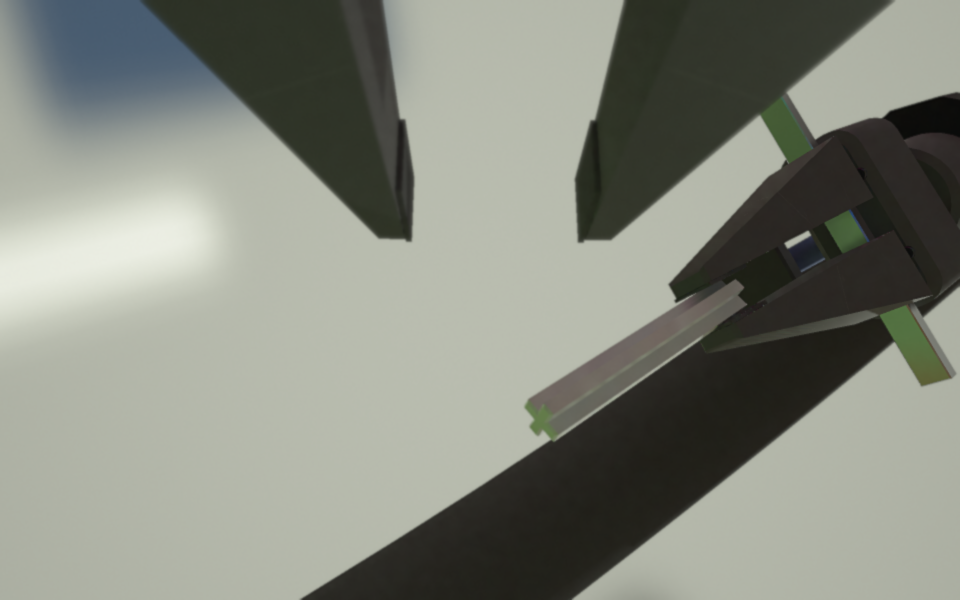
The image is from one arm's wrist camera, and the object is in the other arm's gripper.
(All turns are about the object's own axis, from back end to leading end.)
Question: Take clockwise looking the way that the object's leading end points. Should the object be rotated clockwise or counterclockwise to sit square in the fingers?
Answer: counterclockwise

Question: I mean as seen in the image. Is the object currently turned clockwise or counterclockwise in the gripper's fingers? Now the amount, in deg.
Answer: counterclockwise, 19 degrees

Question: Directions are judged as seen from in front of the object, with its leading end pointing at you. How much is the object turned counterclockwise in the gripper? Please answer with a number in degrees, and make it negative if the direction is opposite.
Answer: 19

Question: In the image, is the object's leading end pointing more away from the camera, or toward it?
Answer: toward

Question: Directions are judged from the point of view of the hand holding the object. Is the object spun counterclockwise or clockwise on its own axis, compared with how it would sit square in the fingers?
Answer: clockwise
